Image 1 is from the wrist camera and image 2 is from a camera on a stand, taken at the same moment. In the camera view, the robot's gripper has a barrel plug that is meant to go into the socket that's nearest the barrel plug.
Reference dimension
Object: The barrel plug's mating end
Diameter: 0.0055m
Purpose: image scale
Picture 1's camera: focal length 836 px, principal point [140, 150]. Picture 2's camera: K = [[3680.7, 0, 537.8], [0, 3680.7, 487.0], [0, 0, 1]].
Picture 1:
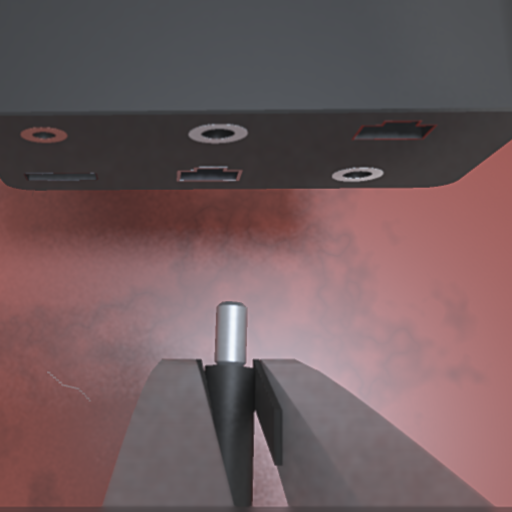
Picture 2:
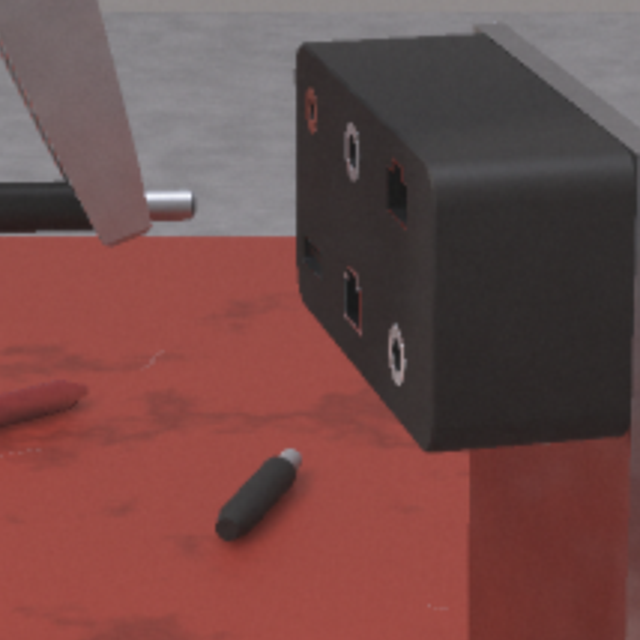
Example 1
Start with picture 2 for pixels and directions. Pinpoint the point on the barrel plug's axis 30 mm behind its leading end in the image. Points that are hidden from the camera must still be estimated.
[21, 207]

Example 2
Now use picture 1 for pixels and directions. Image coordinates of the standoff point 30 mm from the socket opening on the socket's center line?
[223, 303]

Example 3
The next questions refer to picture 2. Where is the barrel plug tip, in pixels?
[194, 204]

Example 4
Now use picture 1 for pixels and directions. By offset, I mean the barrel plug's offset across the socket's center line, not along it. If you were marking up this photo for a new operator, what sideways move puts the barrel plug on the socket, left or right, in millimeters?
Left, 2 mm

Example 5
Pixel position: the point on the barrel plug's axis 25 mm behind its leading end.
[227, 453]

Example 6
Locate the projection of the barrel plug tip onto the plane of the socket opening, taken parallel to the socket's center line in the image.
[226, 145]

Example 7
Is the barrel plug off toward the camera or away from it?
away

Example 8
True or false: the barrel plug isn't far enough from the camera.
False

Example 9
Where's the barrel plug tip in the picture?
[232, 303]

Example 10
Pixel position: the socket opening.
[218, 133]

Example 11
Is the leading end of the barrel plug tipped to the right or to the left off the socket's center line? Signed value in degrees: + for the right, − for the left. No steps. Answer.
4

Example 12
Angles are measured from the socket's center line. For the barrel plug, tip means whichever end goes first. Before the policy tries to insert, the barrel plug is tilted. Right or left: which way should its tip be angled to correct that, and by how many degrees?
Left, 4 degrees

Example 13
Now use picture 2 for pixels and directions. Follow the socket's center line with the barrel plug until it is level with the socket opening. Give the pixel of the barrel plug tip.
[355, 194]

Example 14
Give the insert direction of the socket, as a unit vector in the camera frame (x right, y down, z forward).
[0.96, -0.08, 0.28]

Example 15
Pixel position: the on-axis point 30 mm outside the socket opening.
[185, 162]

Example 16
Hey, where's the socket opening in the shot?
[352, 151]
